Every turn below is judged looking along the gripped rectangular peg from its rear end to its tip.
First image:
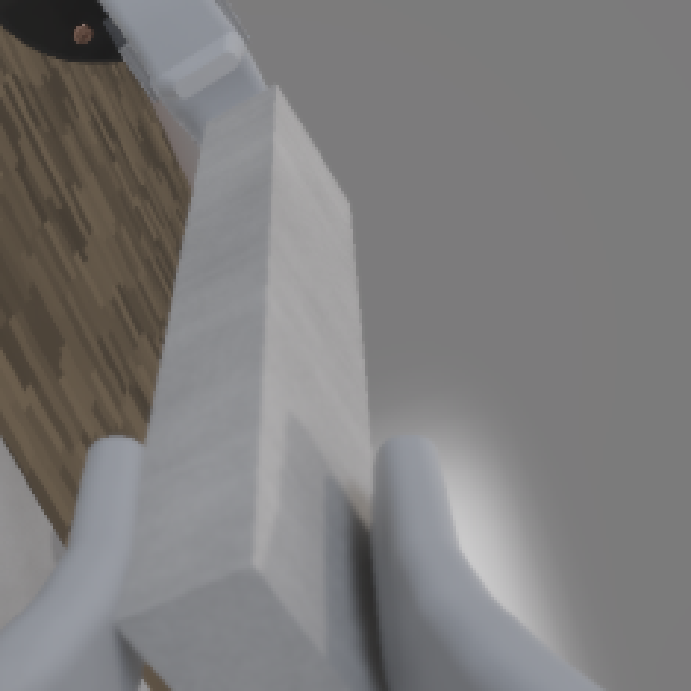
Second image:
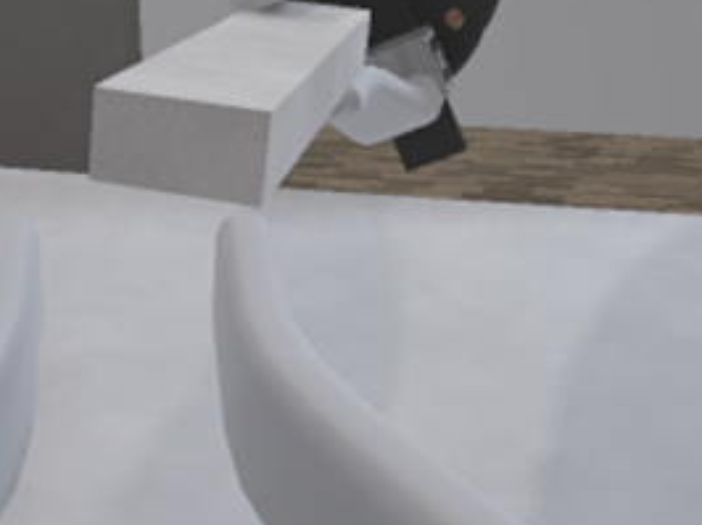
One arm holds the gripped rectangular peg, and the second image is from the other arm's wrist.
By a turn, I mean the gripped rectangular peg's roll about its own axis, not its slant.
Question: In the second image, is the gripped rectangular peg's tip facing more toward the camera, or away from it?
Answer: Toward

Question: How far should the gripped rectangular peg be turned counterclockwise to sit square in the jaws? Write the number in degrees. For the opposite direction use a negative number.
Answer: -30.1

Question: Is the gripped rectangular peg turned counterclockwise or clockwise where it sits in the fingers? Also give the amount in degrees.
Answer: 30.1° counterclockwise
